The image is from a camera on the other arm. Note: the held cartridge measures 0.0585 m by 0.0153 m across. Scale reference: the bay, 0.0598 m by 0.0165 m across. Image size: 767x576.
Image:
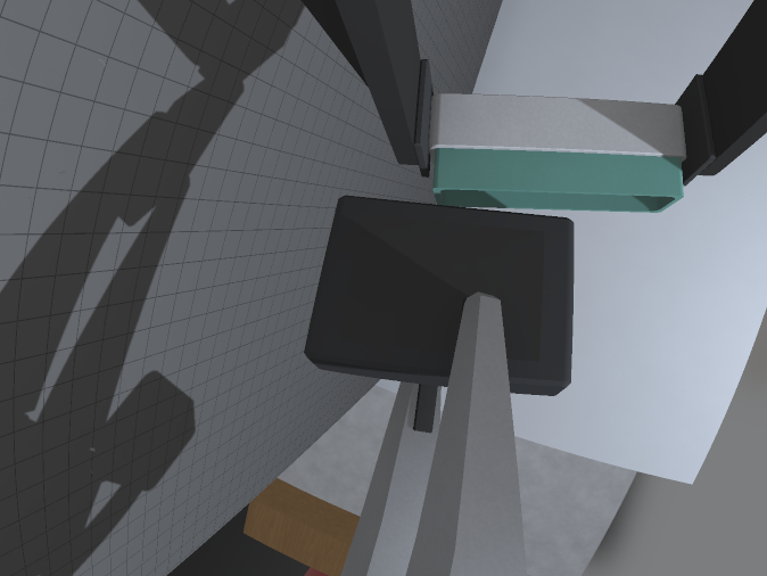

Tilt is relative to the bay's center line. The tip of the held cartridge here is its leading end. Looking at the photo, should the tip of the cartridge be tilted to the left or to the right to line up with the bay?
To the left.

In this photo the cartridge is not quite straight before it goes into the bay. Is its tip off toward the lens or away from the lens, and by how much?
Away from the lens, 16°

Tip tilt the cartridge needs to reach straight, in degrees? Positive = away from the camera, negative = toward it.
-16°

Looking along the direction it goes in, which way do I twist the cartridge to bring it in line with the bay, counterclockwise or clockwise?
Twist it 2° counterclockwise.

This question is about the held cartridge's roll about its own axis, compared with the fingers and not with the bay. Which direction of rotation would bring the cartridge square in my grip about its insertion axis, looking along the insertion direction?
Clockwise

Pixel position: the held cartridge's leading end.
(455, 219)

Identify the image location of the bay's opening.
(557, 201)

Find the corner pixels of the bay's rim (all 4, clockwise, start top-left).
(438, 189), (678, 197), (657, 211), (442, 205)

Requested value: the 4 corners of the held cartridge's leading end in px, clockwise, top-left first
(342, 194), (570, 217), (560, 241), (350, 219)

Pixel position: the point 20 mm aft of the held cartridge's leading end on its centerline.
(446, 293)

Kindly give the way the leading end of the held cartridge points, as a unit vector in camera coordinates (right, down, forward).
[0.11, -0.86, 0.50]

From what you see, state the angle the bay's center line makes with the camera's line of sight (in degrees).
76

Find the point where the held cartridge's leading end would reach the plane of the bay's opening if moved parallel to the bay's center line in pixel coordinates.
(456, 198)

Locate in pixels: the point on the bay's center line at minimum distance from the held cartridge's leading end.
(557, 221)

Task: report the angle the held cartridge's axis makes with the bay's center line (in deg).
17
